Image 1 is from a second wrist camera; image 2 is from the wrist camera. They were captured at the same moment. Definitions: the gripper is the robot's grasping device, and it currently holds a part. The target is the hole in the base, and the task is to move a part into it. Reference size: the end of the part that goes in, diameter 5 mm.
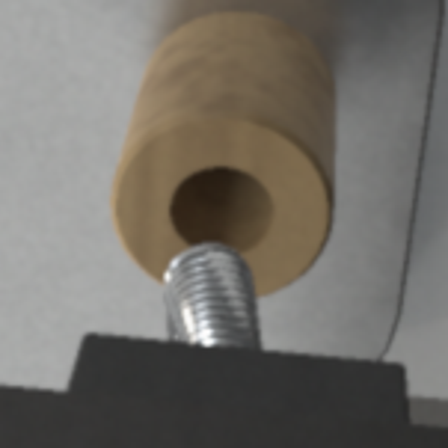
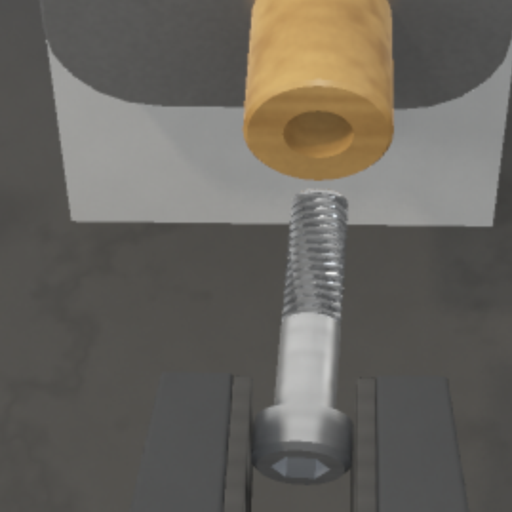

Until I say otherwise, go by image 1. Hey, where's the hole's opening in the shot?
(222, 212)
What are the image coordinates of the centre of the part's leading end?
(208, 278)
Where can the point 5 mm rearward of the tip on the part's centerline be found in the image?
(214, 336)
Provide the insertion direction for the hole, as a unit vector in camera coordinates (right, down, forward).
[-0.01, -0.40, 0.91]
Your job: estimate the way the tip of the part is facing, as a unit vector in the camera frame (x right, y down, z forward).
[-0.15, -0.45, 0.88]
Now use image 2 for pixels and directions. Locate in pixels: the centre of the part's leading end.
(320, 202)
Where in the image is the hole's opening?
(318, 134)
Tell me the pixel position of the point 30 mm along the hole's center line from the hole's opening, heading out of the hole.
(309, 445)
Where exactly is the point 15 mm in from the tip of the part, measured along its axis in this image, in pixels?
(307, 371)
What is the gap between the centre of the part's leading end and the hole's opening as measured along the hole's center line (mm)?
7.6
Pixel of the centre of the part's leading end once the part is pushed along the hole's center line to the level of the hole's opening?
(322, 133)
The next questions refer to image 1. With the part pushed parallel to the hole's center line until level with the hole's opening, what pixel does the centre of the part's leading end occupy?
(219, 207)
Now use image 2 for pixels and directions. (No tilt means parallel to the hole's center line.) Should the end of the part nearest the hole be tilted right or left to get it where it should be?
left
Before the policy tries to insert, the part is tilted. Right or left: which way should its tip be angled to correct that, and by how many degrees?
Left, 2 degrees
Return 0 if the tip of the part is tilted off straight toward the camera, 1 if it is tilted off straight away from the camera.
0
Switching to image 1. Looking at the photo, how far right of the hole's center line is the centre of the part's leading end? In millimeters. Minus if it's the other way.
-0.2
